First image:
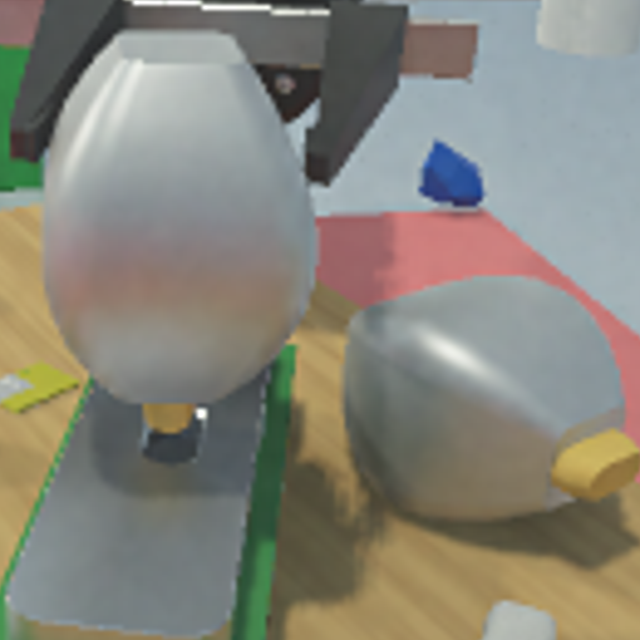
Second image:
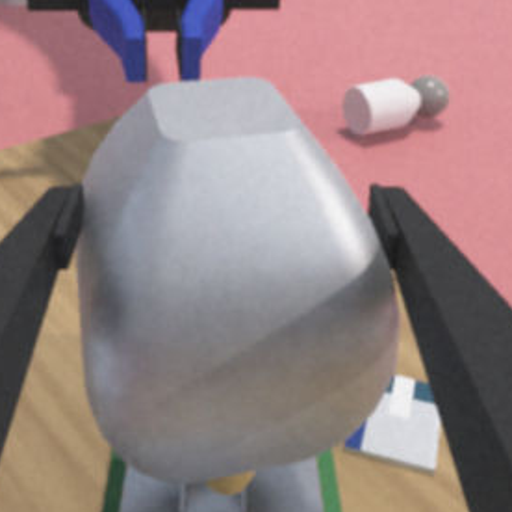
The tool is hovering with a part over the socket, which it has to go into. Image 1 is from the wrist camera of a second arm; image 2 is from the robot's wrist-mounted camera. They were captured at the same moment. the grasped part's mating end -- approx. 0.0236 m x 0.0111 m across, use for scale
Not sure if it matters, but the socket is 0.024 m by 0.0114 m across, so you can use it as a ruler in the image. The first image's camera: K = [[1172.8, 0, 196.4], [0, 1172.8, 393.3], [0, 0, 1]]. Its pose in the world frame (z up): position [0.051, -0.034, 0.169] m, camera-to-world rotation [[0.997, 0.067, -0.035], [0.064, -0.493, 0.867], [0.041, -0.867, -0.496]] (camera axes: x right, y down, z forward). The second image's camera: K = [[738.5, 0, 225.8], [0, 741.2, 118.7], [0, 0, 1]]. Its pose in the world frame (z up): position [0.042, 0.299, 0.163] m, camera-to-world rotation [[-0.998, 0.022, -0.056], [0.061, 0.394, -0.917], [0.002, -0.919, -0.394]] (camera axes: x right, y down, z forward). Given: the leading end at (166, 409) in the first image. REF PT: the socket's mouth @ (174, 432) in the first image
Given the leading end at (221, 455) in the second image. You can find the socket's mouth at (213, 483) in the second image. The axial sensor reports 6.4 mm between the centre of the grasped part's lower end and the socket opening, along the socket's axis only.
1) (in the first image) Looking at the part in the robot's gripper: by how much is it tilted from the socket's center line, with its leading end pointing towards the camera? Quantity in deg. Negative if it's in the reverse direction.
0
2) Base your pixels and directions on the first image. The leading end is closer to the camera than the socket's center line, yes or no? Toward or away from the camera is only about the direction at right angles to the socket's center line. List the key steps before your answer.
The first image: leading end at (166, 409), socket at (174, 432)
The second image: leading end at (221, 455), socket at (213, 483)
Let g be the gap along the axis, d the offset away from the first image's camera, and s the offset to the right in the first image
s ≈ -1.9 mm
In the first image it looks 4.9 mm out along the axis: 0.85 g + 0.53 d = 4.9
In the second image it looks 5.1 mm out along the axis: 0.65 g - 0.75 d - 0.08 s = 5.1
Solving: g = 6.4 mm, d = -1.0 mm
Answer: yes
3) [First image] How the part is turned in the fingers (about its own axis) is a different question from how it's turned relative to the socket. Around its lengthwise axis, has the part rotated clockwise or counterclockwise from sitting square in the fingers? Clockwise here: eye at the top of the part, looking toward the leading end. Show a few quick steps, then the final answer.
Across its leading end, its midline runs from (145, 409) to (186, 409)
Square in the fingers, that would run from (145, 407) to (186, 411)
So it's rolled about 12° counterclockwise
Answer: counterclockwise
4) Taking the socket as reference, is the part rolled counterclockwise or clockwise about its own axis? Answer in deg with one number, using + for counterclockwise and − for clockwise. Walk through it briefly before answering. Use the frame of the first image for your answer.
Across its leading end, its midline runs from (145, 409) to (186, 409)
Matched to the socket, that would run from (145, 407) to (186, 411)
So it's rolled about 12° counterclockwise
Answer: 12
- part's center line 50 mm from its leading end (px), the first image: (173, 191)
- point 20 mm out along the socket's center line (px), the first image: (177, 352)
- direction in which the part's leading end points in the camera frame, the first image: [-0.04, 0.87, 0.49]
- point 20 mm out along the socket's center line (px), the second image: (212, 409)
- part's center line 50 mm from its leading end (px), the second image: (220, 250)
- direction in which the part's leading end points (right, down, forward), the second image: [0.00, 0.92, 0.40]
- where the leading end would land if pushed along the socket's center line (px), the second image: (221, 478)
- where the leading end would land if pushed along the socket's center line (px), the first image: (165, 434)
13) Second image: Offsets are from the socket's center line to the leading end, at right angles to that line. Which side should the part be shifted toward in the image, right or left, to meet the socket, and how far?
Left, 1.8 mm
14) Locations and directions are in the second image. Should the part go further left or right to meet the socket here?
left
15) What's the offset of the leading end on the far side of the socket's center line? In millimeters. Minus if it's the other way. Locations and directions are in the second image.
1.2
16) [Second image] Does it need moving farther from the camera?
No.
